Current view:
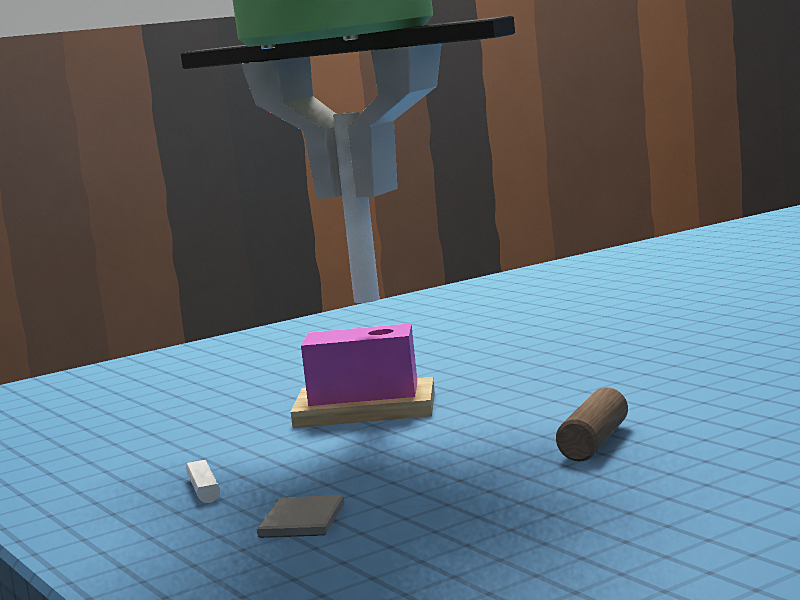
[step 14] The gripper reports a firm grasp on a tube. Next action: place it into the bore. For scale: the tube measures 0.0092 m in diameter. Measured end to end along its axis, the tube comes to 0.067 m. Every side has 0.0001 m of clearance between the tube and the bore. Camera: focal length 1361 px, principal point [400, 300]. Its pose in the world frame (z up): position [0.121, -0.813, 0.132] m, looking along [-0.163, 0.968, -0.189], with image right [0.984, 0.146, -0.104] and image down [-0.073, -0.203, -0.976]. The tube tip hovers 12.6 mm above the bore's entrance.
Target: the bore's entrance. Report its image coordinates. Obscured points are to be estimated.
[380, 332]

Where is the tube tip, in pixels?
[366, 300]

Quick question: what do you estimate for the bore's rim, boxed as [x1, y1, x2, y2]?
[368, 329, 393, 335]

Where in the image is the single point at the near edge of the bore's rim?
[381, 334]

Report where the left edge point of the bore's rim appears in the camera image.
[368, 333]

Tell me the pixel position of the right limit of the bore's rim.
[393, 330]

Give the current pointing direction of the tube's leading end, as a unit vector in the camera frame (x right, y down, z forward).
[0.10, 0.98, 0.19]

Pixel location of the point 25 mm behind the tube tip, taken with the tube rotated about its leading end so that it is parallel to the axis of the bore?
[359, 231]

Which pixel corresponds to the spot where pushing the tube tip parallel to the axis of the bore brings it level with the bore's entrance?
[370, 334]

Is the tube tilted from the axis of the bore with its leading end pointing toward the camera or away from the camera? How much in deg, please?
0 degrees

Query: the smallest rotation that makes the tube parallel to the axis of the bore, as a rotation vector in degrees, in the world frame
[0, 0, 0]

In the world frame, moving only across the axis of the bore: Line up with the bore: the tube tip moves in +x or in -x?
+x

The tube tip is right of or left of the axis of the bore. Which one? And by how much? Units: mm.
left, 3.8 mm

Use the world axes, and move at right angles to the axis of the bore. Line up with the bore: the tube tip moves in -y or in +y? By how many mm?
+y, 3.0 mm
